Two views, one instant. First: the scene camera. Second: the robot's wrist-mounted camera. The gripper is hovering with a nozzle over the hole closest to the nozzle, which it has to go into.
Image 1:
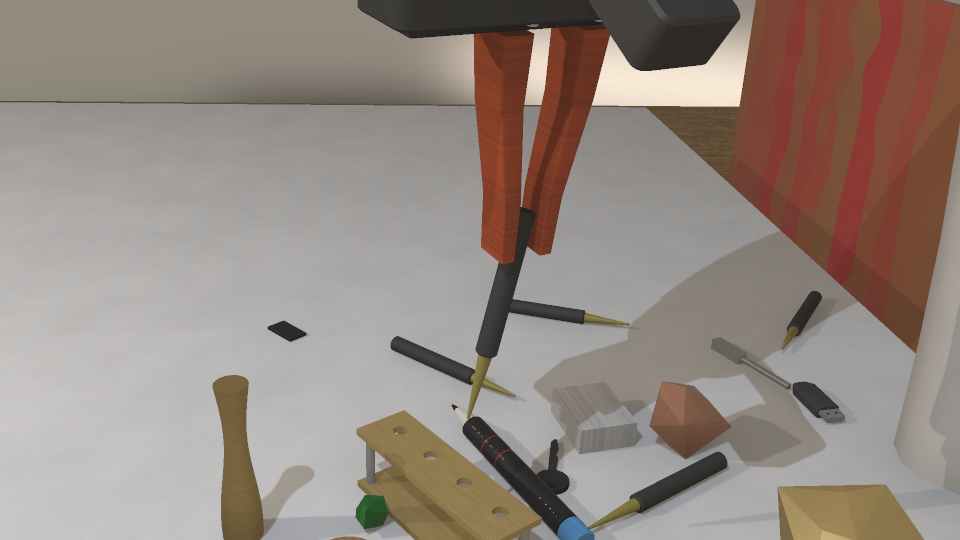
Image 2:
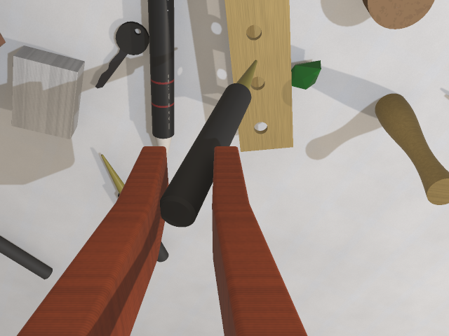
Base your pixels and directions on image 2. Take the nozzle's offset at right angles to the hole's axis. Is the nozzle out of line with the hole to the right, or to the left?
left
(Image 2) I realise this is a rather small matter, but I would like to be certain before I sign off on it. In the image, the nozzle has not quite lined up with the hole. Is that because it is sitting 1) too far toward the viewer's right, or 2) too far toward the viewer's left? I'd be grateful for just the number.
2
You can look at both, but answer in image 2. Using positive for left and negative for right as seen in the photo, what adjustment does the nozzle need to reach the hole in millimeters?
-1.1 mm
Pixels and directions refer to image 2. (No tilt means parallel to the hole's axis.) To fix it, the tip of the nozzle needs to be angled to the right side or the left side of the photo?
It needs to be angled to the left side.
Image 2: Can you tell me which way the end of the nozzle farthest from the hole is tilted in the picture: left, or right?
Left
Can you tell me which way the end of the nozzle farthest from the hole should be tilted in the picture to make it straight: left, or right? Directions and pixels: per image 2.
Right
